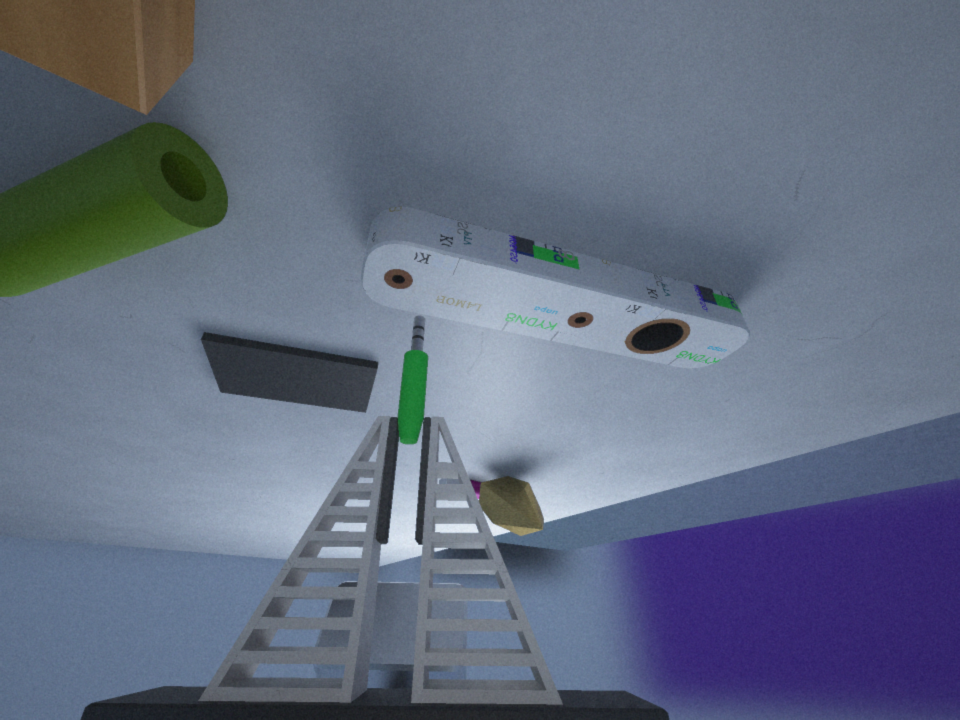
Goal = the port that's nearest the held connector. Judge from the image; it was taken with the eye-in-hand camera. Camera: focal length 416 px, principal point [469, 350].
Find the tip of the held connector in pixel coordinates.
[419, 317]
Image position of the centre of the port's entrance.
[398, 279]
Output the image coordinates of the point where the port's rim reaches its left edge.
[391, 278]
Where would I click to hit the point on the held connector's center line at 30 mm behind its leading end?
[411, 406]
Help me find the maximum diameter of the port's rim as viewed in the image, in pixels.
13 px
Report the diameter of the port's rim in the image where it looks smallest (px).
9 px
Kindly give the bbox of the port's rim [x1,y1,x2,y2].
[391, 274, 404, 283]
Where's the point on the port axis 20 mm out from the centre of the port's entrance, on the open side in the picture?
[391, 329]
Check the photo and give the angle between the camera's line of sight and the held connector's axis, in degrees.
53.3 degrees
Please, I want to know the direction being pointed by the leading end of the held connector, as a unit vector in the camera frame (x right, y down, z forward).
[0.01, -0.84, 0.54]
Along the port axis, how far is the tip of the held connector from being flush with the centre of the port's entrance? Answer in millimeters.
12.4 mm
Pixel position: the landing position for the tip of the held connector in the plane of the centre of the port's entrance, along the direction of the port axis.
[422, 287]
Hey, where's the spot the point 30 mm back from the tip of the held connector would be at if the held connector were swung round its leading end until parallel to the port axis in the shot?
[411, 405]
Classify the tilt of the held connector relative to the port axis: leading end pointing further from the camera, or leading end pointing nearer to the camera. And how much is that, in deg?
Nearer, 1.4 degrees
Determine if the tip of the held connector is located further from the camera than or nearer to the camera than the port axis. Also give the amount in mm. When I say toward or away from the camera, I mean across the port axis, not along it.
Further, 2.4 mm
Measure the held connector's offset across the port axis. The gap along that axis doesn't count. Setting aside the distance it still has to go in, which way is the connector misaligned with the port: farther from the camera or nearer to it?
Farther
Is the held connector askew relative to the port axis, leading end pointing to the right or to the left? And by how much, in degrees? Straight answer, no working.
Left, 0.3 degrees
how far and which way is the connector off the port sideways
8.0 mm right
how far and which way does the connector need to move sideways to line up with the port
8.0 mm left
